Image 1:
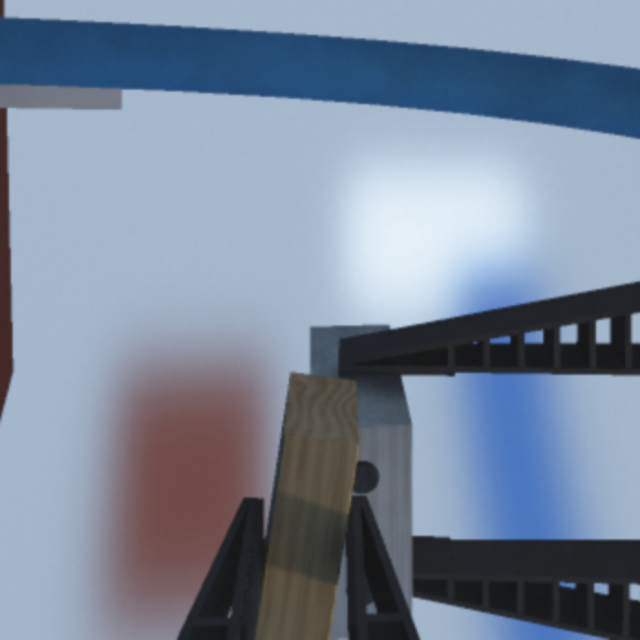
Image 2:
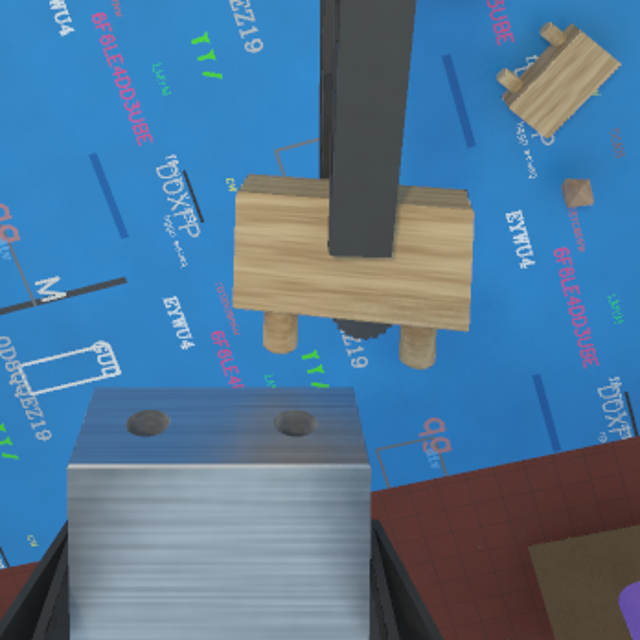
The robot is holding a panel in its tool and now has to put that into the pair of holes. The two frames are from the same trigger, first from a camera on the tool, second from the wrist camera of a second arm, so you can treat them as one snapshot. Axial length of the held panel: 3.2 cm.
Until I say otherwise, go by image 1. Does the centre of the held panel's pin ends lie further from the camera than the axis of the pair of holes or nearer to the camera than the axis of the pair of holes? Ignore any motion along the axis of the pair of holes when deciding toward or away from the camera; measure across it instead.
Nearer
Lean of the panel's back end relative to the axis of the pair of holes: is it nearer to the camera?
Yes
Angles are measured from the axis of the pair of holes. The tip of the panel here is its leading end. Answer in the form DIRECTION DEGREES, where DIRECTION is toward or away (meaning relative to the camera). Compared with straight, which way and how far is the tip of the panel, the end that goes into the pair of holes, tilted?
away 2
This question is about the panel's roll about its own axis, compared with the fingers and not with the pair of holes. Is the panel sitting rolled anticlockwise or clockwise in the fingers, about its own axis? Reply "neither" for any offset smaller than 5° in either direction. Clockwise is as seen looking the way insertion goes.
Clockwise
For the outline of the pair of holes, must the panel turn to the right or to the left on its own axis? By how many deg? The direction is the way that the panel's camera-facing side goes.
Left, 9°
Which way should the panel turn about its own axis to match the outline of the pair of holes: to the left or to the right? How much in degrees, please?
Left, 9°
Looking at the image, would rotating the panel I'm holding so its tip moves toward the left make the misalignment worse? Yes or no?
No
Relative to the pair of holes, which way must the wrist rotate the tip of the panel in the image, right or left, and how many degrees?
Left, 2 degrees
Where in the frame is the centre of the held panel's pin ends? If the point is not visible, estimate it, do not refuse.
(308, 450)
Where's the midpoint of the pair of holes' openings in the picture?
(362, 533)
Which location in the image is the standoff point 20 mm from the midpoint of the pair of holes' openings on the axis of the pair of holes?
(369, 606)
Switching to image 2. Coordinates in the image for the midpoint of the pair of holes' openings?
(221, 422)
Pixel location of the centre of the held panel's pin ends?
(347, 354)
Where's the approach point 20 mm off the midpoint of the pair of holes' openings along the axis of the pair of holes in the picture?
(221, 314)
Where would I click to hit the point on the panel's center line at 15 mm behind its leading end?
(350, 278)
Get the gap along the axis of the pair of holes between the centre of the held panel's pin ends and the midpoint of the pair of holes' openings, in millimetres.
6 mm
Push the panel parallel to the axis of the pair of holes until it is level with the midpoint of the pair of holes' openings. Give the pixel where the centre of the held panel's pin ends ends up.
(347, 384)
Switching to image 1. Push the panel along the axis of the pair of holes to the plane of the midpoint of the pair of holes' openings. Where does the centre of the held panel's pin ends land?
(308, 433)
